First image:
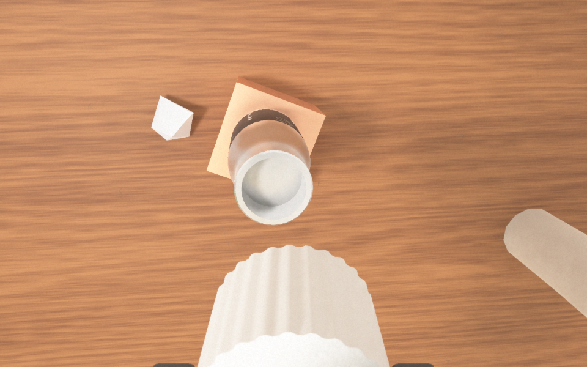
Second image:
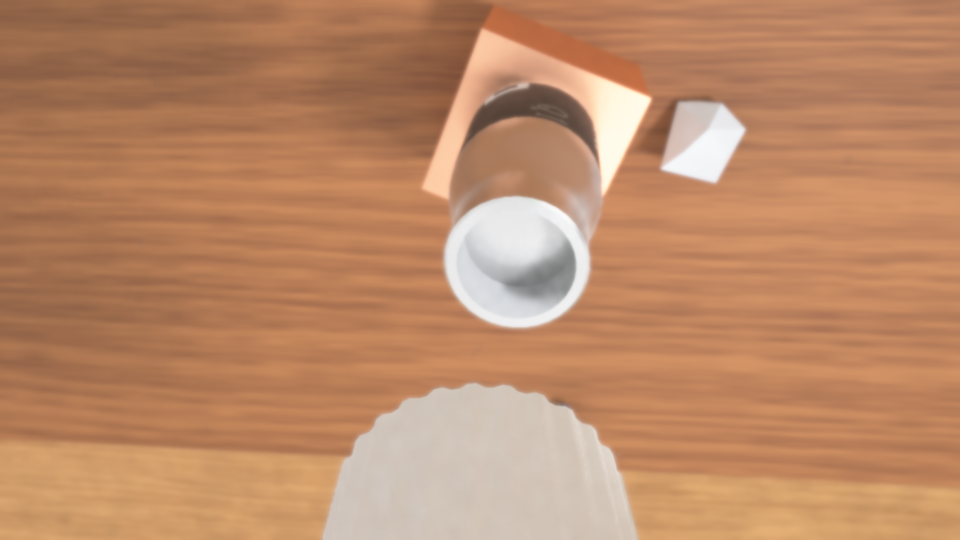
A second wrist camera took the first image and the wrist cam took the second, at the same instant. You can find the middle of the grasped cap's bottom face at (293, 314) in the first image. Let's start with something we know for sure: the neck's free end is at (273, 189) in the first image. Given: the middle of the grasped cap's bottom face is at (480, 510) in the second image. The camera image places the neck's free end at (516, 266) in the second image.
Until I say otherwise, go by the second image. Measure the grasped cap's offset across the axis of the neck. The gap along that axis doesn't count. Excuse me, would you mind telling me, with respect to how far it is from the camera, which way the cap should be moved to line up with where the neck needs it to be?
Farther from the camera
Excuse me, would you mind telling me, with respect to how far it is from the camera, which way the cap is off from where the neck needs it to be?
Too near the camera
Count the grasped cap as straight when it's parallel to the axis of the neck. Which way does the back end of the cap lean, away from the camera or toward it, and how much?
Toward the camera, 5 degrees.
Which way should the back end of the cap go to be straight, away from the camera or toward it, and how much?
Away from the camera, 5 degrees.
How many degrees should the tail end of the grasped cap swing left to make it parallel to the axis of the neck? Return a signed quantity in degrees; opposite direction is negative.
+5
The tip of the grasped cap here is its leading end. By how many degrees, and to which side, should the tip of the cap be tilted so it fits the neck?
5° to the right
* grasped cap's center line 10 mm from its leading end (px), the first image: (293, 340)
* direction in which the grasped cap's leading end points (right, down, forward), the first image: [0.00, -0.37, 0.93]
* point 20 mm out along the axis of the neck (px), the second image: (510, 305)
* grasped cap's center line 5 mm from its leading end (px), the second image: (480, 533)
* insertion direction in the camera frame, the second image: [0.10, -0.44, 0.89]
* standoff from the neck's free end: 0.0897 m
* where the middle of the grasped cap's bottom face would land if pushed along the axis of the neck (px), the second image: (516, 248)
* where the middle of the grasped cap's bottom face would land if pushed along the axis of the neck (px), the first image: (274, 199)
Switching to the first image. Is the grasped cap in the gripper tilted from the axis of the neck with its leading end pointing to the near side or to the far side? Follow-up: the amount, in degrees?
4 deg to the near side
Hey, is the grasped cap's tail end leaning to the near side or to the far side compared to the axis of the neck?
far side
